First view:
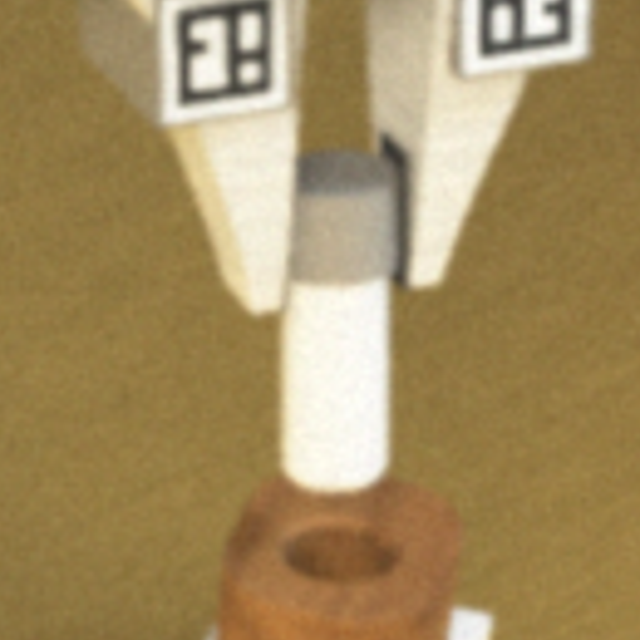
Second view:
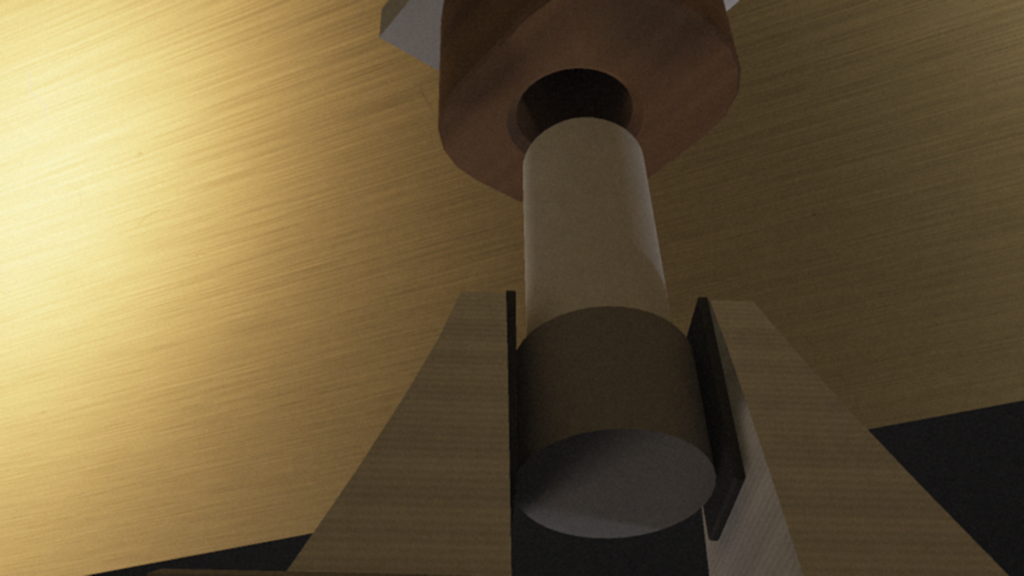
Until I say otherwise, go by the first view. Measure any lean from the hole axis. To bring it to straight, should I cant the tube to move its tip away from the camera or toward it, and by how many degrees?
Tip away from the camera, 7°
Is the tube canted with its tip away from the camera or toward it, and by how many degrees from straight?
Tip toward the camera, 7°
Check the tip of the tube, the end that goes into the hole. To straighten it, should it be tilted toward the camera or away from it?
Away from it
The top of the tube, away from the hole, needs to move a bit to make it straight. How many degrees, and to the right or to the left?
5° to the right
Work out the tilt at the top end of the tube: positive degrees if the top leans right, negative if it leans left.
-5°
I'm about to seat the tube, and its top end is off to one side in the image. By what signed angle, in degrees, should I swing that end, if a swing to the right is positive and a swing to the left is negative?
5°
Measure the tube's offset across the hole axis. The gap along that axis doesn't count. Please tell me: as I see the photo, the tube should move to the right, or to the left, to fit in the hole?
To the right
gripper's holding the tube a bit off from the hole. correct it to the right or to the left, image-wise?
to the right
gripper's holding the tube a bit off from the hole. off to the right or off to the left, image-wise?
to the left
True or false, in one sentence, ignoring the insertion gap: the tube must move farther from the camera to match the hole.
False, it must not move farther from the camera.
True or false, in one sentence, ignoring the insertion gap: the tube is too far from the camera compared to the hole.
True, it is too far from the camera.
